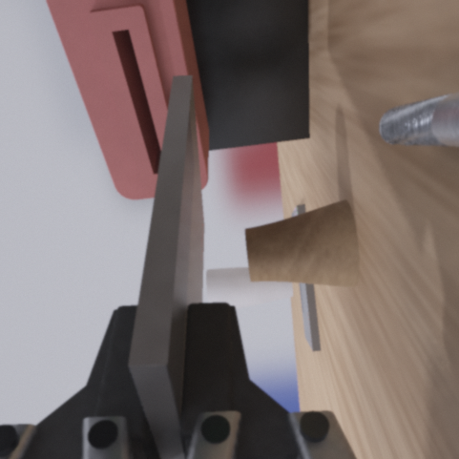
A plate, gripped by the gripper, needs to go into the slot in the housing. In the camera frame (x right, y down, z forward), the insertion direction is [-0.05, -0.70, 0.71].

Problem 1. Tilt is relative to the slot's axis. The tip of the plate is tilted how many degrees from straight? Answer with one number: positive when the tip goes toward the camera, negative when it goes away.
+2.0°
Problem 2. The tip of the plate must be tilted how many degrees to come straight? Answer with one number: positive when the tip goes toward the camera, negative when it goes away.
-2.0°
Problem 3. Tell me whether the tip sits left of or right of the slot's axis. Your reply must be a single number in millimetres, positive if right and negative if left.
18.6
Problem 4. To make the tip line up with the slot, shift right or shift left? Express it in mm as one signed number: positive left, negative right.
18.6
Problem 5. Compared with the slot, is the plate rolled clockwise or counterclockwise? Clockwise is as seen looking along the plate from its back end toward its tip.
Clockwise
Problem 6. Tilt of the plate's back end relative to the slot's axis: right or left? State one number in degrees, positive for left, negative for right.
-0.4
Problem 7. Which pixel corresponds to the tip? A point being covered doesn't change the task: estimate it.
(191, 160)
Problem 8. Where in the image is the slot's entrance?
(142, 110)
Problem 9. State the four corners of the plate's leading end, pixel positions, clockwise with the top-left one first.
(173, 75), (192, 75), (204, 225), (190, 225)
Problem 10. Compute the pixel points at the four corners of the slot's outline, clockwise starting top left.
(111, 31), (128, 29), (167, 172), (153, 174)
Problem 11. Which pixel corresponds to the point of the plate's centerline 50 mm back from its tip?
(183, 274)
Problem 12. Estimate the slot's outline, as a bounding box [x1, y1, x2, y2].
[111, 29, 167, 174]
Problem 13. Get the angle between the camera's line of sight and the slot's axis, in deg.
26.0°
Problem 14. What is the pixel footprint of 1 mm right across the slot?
2.8
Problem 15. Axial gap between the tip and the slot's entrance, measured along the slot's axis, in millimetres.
33.7 mm
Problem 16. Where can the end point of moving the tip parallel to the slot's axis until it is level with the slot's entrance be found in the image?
(194, 113)
